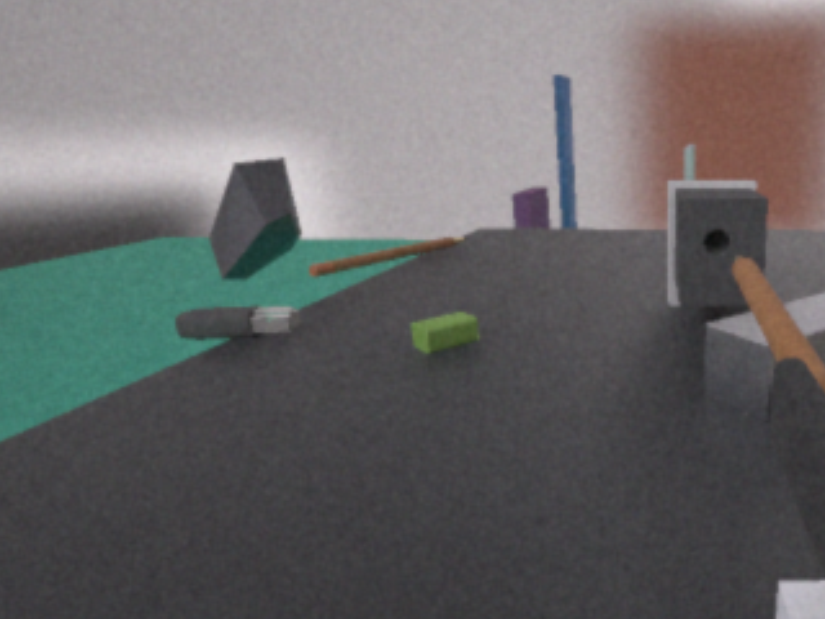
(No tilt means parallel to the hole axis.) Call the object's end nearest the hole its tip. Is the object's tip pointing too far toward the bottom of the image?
No
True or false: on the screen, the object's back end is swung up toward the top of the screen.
False
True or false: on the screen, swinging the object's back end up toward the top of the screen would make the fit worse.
False
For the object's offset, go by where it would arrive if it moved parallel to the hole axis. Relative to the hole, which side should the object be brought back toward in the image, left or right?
Left
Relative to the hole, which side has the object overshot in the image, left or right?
Right
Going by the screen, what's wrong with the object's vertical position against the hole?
It's high
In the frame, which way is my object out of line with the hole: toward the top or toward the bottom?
top
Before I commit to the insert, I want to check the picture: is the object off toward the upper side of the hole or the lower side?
It's off toward the upper side in the picture.
